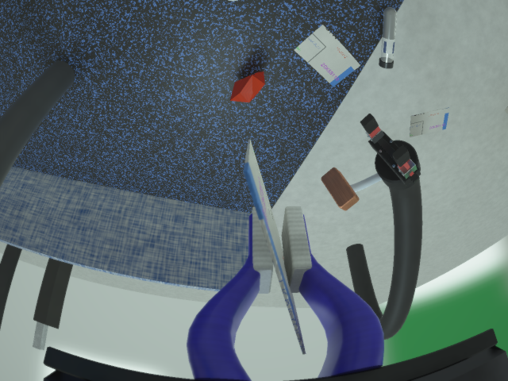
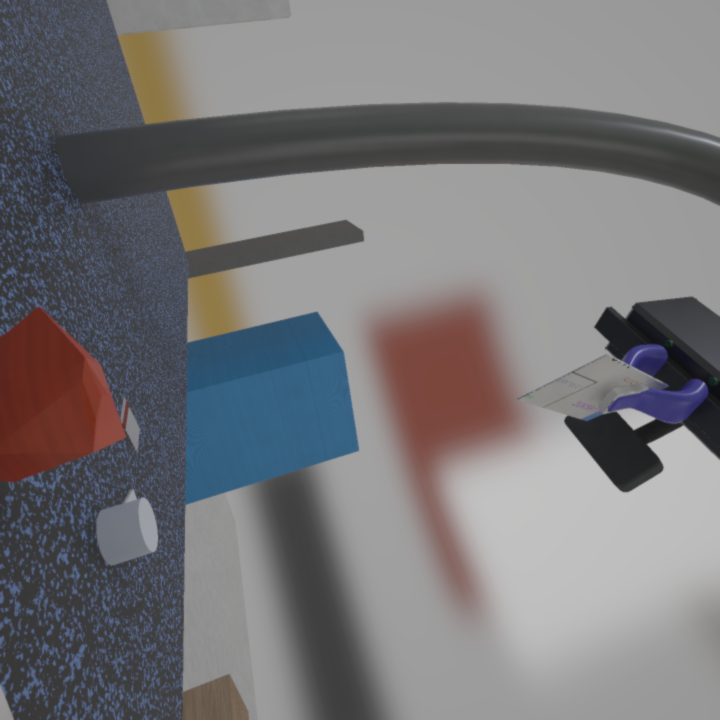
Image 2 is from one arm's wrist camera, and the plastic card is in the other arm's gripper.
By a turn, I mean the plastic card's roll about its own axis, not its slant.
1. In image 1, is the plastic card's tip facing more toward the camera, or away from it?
Away
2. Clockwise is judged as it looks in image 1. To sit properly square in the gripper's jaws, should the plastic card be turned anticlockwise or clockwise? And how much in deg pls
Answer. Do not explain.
Clockwise, 17 degrees
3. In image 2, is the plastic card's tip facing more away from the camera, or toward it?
Toward
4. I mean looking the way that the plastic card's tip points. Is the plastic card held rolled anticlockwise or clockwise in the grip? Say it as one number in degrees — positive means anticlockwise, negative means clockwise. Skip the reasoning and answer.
17
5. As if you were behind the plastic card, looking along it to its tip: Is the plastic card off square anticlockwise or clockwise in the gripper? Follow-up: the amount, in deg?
Anticlockwise, 17 degrees
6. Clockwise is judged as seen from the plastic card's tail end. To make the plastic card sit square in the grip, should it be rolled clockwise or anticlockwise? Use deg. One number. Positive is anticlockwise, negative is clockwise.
-17
